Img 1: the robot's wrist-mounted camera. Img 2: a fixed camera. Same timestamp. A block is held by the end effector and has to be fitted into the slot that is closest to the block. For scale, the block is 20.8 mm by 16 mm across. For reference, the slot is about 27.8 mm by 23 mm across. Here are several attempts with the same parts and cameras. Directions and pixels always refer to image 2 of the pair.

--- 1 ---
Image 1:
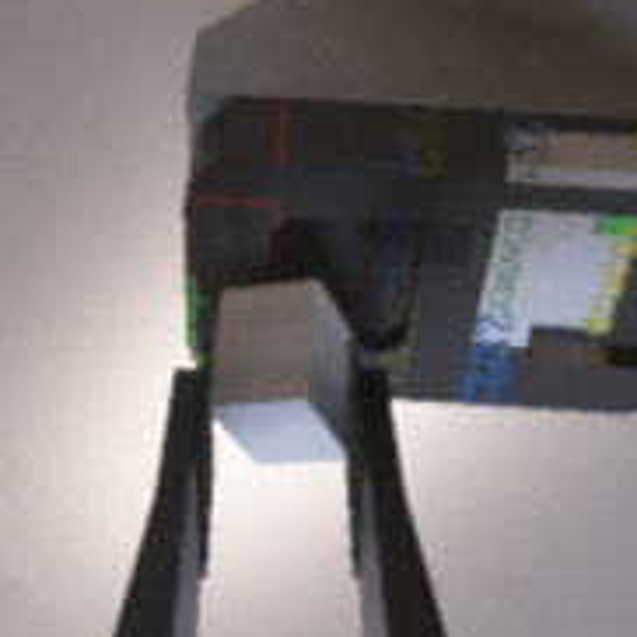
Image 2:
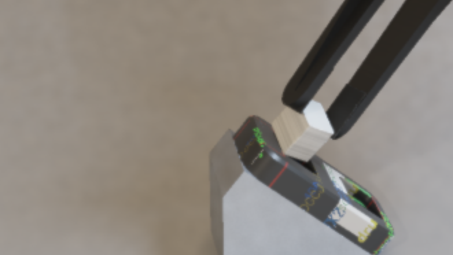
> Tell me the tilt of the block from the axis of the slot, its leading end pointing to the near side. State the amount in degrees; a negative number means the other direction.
-15

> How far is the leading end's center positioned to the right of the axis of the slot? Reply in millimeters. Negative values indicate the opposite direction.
-5.4

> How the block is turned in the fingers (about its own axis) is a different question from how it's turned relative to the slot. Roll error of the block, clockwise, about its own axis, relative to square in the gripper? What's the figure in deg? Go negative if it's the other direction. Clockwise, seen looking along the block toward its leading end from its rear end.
-20

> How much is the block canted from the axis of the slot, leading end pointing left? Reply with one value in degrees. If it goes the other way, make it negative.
4

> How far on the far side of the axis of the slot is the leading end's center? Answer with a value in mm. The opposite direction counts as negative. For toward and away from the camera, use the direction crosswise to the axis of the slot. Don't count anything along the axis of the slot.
-6.3
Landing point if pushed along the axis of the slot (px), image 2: (284, 148)
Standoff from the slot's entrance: 3.4 mm

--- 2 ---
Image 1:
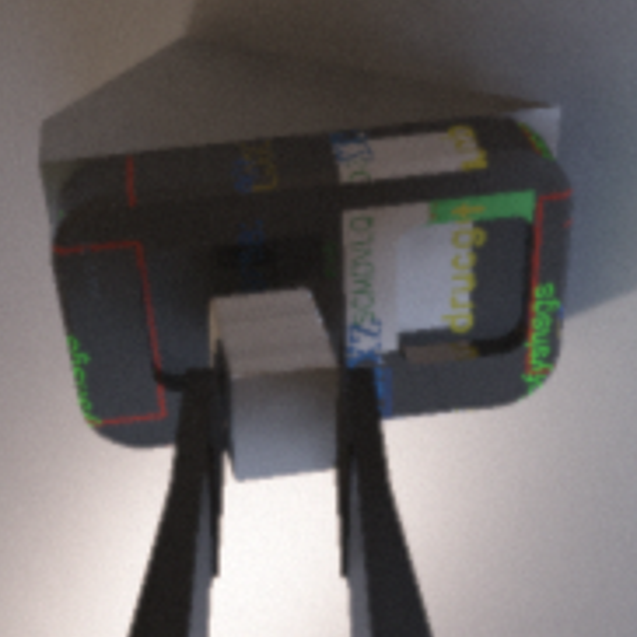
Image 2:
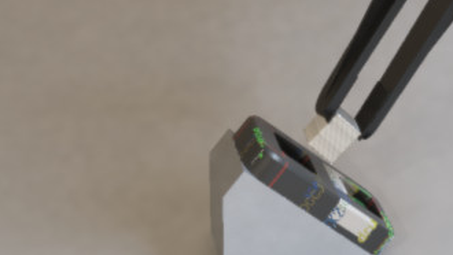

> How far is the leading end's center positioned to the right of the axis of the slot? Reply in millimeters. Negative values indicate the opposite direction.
6.3

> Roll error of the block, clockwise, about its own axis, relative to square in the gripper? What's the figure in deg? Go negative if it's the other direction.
0

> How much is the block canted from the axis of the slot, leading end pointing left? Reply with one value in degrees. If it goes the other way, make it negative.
5

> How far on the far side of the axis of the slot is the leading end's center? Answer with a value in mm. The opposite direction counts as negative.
2.4
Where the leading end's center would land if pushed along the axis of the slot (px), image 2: (305, 160)
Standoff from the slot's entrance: 8.8 mm
